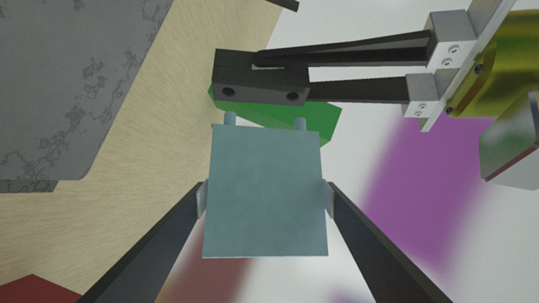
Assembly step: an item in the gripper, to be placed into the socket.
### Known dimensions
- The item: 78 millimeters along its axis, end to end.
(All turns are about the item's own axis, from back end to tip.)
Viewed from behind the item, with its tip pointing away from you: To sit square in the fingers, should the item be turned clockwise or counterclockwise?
counterclockwise
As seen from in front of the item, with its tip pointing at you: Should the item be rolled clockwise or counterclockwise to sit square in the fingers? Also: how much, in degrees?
10 degrees clockwise
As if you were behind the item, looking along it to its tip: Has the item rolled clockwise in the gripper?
yes
